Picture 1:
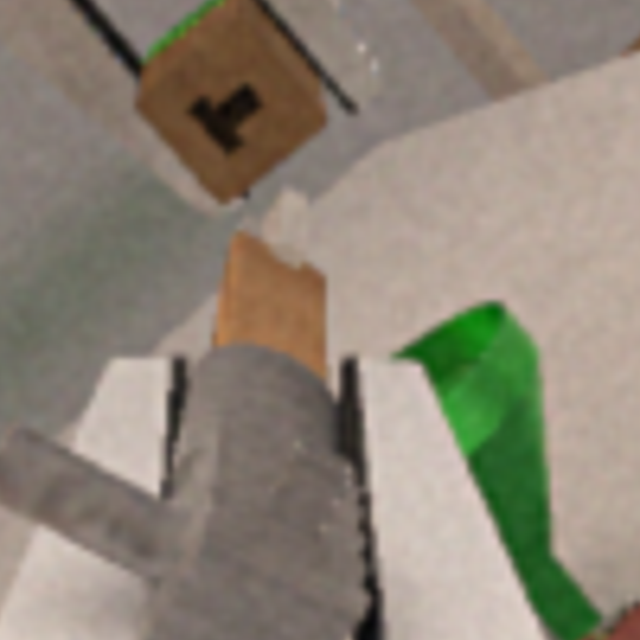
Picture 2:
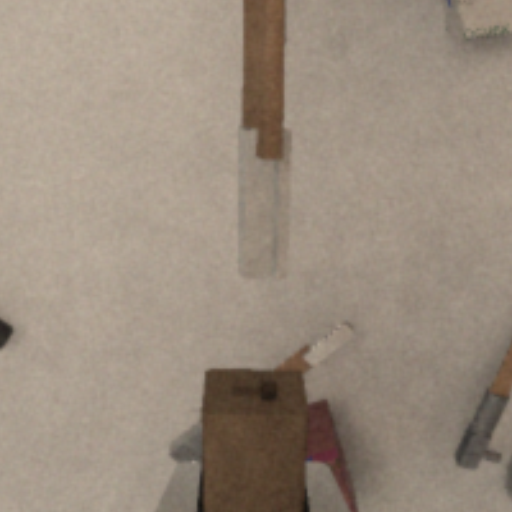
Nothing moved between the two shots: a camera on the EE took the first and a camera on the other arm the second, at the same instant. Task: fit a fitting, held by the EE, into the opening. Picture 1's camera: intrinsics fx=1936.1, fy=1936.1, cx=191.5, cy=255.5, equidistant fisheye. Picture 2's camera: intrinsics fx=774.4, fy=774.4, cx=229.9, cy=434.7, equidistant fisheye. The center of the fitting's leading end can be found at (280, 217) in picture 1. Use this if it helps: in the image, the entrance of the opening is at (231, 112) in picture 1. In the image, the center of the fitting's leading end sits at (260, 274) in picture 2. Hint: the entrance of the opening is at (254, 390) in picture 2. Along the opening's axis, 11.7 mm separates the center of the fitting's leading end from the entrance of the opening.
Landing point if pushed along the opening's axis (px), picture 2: (259, 366)
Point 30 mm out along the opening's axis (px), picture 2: (257, 125)
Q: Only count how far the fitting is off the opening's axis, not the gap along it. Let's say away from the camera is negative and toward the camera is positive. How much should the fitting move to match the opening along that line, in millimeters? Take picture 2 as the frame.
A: +7 mm
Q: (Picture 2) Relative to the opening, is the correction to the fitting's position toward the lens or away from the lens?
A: Toward the lens
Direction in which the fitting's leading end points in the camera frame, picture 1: [0.06, -0.25, 0.97]
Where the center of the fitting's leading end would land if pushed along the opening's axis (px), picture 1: (277, 179)
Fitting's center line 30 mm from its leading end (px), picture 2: (263, 14)
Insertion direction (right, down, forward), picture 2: [0.00, 0.87, 0.49]
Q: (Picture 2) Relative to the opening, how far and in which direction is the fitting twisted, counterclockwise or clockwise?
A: It's twisted 23° counterclockwise.
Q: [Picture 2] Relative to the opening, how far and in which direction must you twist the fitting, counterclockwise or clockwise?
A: Twist it 23° clockwise.
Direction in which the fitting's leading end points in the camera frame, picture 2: [0.00, 0.84, 0.54]
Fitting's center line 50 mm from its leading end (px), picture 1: (263, 436)
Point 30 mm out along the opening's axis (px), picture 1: (228, 209)
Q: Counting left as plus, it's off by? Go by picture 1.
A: -4 mm
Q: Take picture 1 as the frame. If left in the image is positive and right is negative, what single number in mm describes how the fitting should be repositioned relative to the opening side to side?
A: +4 mm
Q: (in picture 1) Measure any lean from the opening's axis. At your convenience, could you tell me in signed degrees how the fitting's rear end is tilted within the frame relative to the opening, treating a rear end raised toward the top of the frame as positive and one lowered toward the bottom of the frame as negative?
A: +2°
